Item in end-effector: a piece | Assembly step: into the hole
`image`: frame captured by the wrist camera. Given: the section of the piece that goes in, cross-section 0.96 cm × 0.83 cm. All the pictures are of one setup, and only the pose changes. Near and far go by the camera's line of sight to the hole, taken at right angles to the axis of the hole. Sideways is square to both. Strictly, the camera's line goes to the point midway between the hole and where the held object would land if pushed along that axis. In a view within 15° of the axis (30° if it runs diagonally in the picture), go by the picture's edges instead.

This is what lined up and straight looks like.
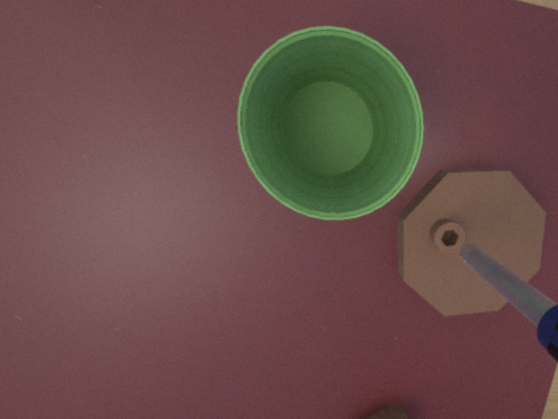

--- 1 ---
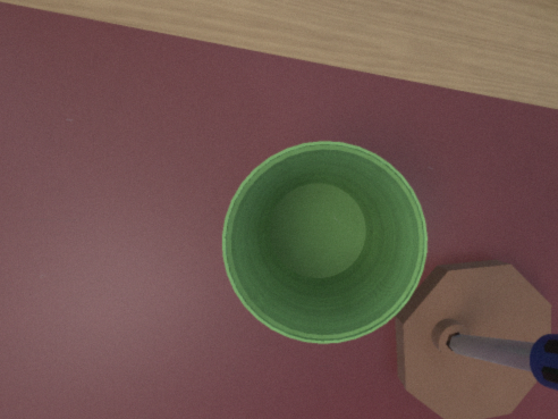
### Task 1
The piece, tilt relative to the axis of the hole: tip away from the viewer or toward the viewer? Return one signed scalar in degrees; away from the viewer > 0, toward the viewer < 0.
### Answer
13
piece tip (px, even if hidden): (457, 343)
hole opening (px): (455, 341)
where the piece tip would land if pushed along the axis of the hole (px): (455, 341)

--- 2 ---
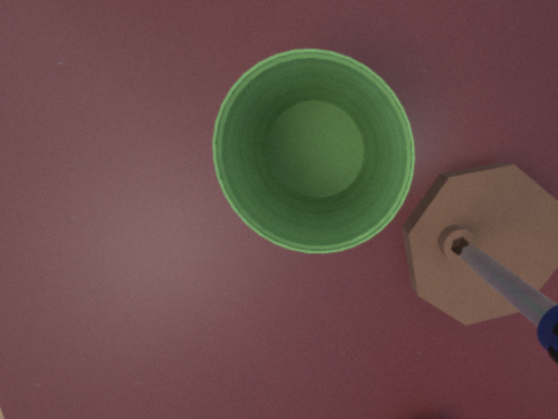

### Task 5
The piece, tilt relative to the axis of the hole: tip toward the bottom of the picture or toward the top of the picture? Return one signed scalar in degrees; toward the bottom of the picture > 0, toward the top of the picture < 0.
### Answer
0
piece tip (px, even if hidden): (469, 253)
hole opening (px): (460, 246)
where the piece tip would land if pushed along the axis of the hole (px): (460, 246)

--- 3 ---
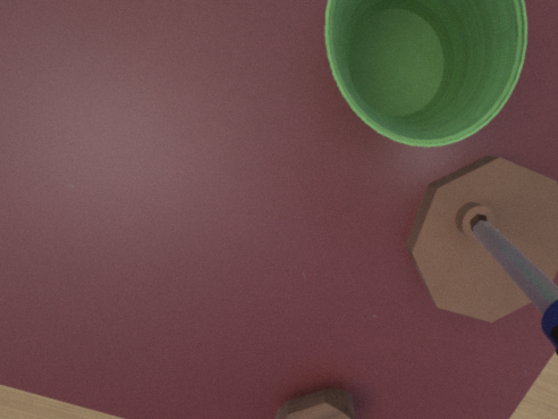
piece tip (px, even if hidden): (481, 228)
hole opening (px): (479, 223)
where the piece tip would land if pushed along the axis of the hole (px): (473, 223)

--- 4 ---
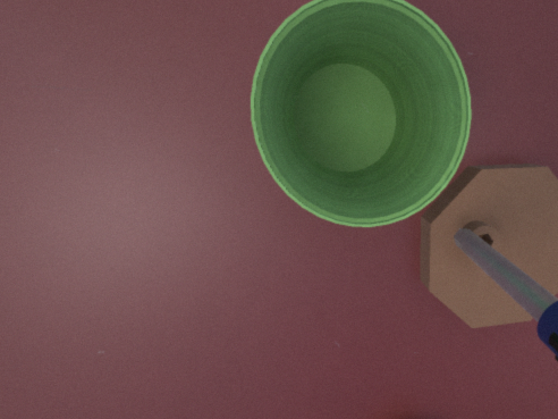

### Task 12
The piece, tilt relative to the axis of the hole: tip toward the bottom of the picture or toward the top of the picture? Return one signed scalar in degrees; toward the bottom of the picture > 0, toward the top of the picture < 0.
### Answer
-4
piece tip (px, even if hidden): (462, 236)
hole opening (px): (483, 243)
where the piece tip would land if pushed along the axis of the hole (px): (461, 236)

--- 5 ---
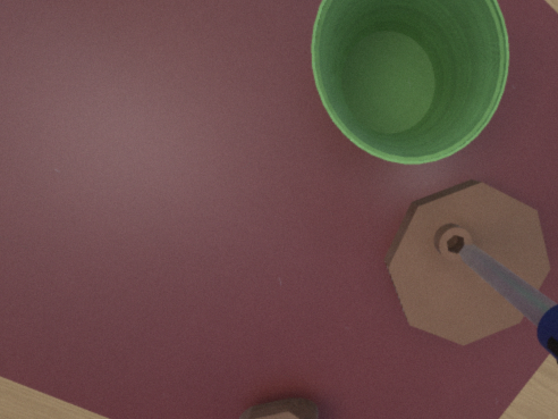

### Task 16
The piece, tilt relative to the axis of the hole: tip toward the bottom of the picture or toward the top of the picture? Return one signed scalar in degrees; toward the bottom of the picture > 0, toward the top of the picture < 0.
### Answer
-2
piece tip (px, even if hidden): (468, 252)
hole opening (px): (455, 244)
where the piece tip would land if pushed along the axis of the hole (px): (460, 246)

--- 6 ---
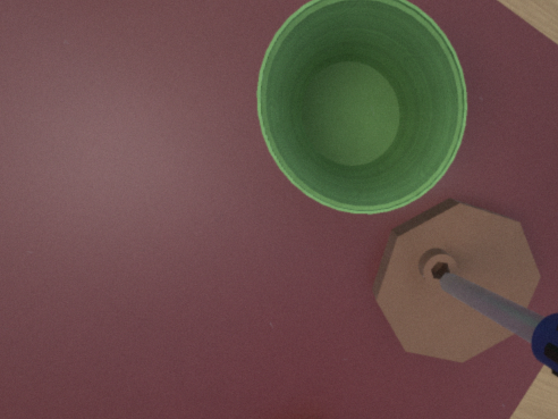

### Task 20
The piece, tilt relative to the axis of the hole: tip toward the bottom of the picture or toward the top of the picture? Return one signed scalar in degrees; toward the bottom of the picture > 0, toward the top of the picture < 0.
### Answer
8
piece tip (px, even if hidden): (447, 281)
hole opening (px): (440, 270)
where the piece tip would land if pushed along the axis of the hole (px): (443, 276)

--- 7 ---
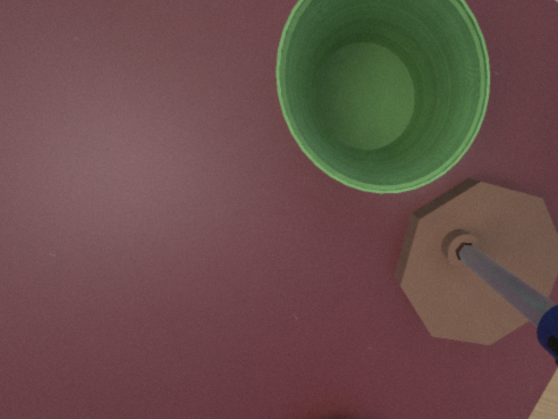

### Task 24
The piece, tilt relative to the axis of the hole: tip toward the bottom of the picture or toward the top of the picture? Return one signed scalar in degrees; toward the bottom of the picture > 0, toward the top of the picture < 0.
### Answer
0
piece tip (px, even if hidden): (467, 253)
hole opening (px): (464, 251)
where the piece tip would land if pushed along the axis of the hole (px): (465, 251)
